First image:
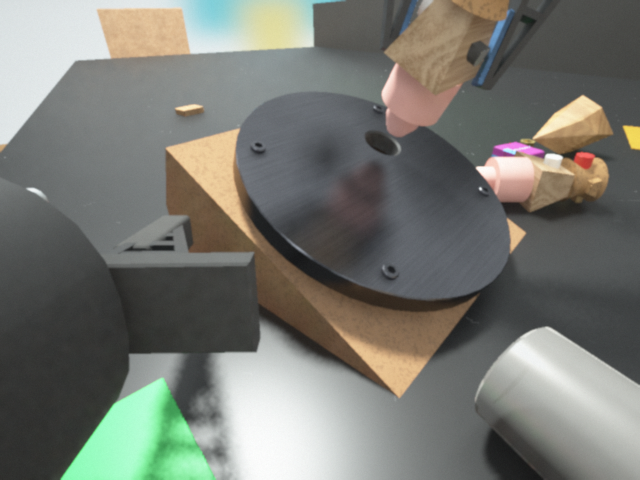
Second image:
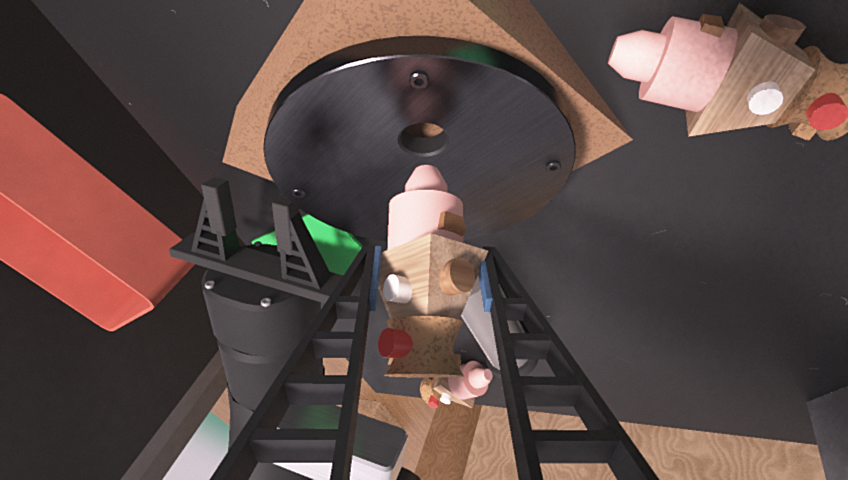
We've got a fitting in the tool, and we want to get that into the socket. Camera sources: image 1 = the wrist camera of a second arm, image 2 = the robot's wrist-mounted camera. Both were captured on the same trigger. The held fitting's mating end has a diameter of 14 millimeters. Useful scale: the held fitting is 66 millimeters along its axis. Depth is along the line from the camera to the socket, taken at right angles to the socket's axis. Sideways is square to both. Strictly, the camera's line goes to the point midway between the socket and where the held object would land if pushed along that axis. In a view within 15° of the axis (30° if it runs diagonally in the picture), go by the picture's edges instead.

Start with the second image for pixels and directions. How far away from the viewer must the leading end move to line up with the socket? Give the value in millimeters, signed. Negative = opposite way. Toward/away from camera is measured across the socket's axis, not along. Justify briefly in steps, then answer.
The second image: leading end at (426, 170), socket at (423, 140)
The first image: leading end at (395, 130), socket at (382, 142)
Let g be the gap along the axis, d the offset away from the second image's camera, and s the offset to the right in the second image
s ≈ 1.1 mm
In the second image it looks 10.0 mm out along the axis: 0.77 g + 0.64 d = 10.0
In the first image it looks 6.7 mm out along the axis: 0.88 g - 0.45 d + 0.14 s = 6.7
Solving: g = 9.6 mm, d = 4.1 mm
Answer: -4.1
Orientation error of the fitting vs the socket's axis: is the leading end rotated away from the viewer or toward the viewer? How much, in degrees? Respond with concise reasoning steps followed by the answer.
If it were straight, the fitting would be seen about 54° from end-on
It's seen about 61° from end-on
Its back end leans 61 - 54 = 7° away from the viewer, so its leading end points toward the viewer
Answer: 7° toward
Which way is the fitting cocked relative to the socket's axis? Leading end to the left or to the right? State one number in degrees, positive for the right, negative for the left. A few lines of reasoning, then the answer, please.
Leading end at (426, 170)
50 mm back along its center line: (424, 319)
If it were straight, that would be at (426, 314)
The difference has a component of 1.8 px to the left
At about 3.41 px/mm, that's 1.8 / 3.41 = 0.5 mm
Its back end leans asin(0.5 / 50) = 1° that way, so its leading end points to the right
Answer: +1
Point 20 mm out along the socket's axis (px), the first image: (404, 101)
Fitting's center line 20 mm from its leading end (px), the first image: (420, 88)
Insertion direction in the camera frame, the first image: [-0.30, 0.62, 0.72]
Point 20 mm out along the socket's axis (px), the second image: (423, 190)
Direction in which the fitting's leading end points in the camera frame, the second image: [0.01, -0.94, 0.34]
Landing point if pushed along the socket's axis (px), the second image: (426, 148)
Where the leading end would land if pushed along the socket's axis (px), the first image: (385, 148)
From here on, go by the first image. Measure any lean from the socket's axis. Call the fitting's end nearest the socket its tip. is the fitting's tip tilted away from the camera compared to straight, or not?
yes
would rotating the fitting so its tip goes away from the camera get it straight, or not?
no
